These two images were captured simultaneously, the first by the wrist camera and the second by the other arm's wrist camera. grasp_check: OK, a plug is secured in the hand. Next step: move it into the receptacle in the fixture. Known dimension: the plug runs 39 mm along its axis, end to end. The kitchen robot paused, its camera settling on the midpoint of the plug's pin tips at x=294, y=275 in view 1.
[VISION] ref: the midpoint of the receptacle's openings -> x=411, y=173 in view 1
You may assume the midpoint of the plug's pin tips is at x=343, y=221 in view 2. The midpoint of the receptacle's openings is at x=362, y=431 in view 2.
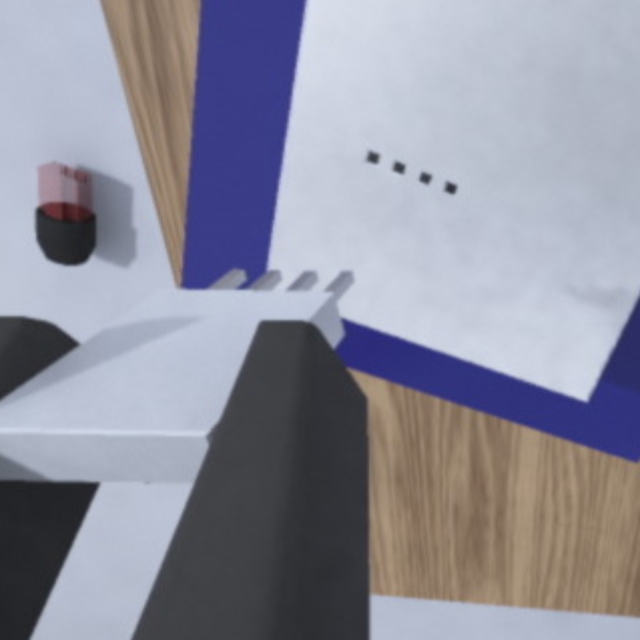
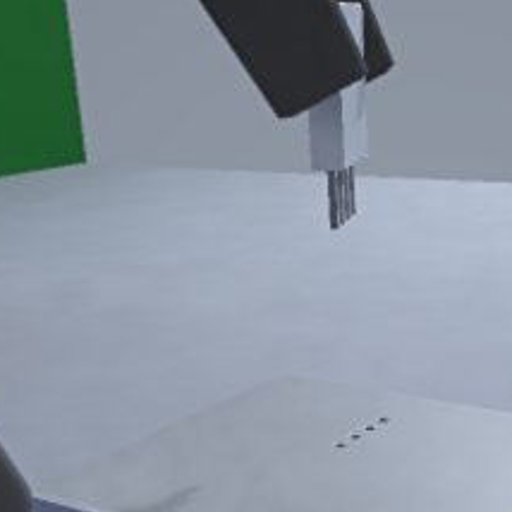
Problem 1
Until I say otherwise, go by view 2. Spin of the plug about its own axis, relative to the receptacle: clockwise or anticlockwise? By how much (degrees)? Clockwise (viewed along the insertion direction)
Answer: 22° anticlockwise

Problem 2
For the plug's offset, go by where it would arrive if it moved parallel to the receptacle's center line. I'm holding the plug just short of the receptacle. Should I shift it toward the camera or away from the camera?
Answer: I should shift it toward the camera.
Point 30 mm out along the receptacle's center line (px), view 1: x=355, y=229
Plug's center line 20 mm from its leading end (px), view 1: x=215, y=349
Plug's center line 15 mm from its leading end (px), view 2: x=339, y=140
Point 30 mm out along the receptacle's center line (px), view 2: x=355, y=282
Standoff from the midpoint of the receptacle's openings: 40.6 mm
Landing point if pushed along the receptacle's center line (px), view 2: x=353, y=421
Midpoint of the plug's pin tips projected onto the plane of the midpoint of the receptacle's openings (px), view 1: x=387, y=188
